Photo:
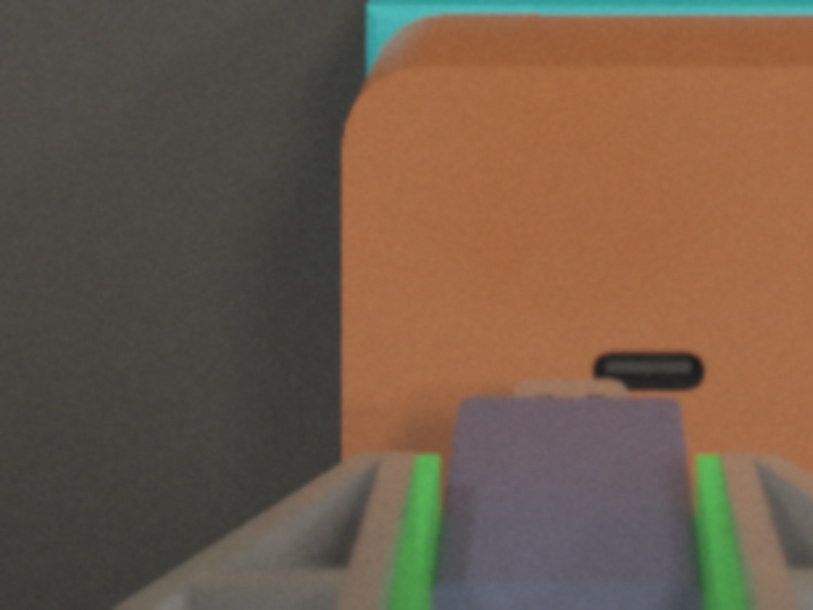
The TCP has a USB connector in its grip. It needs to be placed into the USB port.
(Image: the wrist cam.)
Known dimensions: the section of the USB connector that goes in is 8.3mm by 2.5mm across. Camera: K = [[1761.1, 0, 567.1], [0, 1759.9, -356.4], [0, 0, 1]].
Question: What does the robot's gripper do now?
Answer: Shift the USB connector 6.0 mm right and 2.6 mm away from the camera. Then push it straight in.
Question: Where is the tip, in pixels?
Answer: (570, 395)
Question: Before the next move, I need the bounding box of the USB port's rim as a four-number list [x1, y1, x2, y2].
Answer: [592, 351, 705, 391]
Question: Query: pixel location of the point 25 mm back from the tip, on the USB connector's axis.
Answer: (567, 577)
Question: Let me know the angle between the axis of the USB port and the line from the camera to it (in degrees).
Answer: 23 degrees
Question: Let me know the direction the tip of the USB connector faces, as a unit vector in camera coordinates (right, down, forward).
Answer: [0.01, 0.00, 1.00]
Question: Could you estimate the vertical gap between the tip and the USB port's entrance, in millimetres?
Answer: 9.8 mm
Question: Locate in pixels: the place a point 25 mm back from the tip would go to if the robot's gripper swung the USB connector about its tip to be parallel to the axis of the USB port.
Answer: (570, 578)
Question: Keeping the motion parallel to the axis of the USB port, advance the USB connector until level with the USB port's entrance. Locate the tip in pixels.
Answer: (570, 342)
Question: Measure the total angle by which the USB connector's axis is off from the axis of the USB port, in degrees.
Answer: 0 degrees
